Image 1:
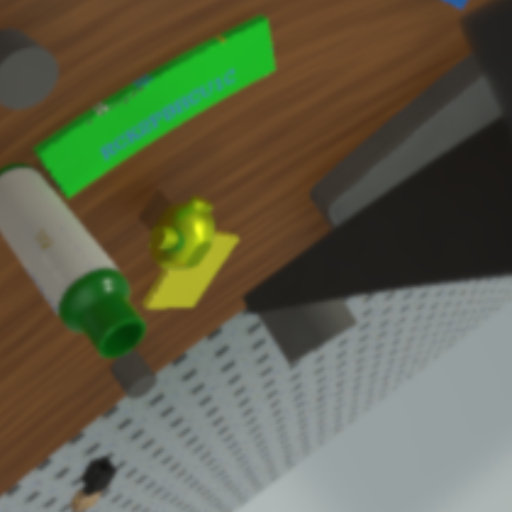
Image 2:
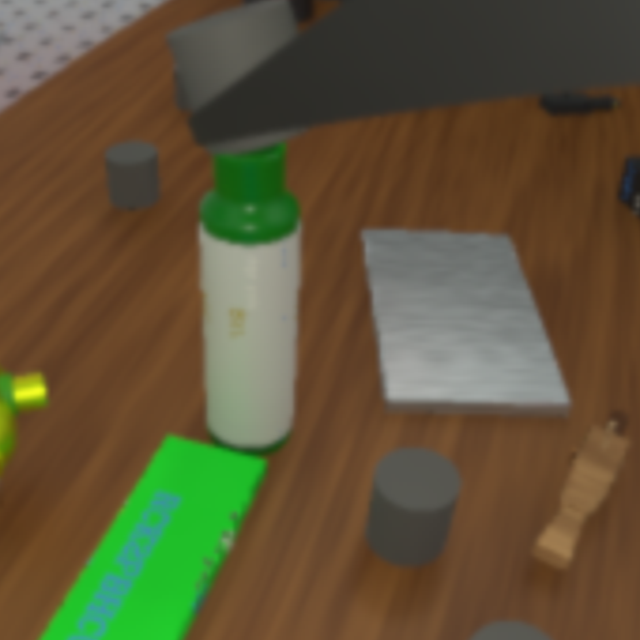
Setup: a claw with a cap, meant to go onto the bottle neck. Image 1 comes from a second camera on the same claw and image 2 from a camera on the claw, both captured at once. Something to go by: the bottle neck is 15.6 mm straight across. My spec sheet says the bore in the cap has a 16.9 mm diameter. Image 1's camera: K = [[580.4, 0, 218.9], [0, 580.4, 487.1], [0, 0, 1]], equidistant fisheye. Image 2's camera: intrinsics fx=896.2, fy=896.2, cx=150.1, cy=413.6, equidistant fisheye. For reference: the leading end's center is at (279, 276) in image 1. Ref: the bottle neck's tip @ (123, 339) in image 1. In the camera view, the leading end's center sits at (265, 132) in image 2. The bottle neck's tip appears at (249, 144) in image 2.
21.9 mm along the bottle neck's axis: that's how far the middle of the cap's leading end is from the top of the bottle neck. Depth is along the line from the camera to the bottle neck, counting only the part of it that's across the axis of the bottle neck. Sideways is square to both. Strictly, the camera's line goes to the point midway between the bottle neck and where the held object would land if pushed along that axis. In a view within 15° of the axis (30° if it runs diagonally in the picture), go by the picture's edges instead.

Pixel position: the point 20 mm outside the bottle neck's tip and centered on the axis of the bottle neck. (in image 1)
(161, 390)
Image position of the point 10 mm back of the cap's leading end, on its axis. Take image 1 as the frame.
(302, 310)
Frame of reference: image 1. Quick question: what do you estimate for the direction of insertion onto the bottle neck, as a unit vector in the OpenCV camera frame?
[-0.57, -0.78, 0.25]
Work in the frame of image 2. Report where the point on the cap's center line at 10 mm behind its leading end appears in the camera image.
(246, 74)
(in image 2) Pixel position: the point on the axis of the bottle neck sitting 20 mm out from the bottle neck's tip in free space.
(247, 56)
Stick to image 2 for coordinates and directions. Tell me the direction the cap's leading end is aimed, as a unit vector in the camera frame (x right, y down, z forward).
[0.34, 0.82, 0.46]
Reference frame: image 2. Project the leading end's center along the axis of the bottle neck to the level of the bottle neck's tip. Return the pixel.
(265, 249)
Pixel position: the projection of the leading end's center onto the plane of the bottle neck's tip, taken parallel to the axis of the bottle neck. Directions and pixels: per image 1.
(227, 223)
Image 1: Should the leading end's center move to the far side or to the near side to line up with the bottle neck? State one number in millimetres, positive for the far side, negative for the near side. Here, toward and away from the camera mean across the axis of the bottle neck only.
11
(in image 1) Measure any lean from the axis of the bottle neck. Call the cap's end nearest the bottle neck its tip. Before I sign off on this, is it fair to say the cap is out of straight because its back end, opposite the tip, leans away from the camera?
Yes
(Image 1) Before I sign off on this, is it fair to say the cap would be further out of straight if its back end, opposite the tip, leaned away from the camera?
Yes
